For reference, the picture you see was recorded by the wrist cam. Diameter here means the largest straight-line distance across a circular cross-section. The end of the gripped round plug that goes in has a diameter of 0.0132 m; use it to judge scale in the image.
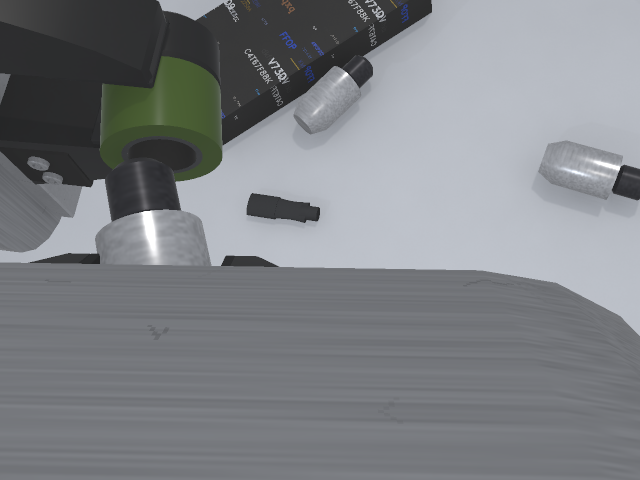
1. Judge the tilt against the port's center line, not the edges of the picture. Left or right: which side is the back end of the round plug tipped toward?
Right
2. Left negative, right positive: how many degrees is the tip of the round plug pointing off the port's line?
-10°
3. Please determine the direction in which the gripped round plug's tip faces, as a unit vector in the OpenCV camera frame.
[-0.25, -0.91, 0.32]
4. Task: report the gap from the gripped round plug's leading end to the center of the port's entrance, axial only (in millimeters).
2.7 mm
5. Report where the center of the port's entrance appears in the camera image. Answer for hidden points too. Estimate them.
[162, 155]
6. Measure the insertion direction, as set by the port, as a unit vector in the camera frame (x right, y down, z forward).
[-0.08, -0.94, 0.33]
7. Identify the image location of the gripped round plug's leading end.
[138, 169]
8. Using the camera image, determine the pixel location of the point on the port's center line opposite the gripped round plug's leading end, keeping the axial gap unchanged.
[162, 167]
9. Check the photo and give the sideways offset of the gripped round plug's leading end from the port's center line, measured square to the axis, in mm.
4.8 mm
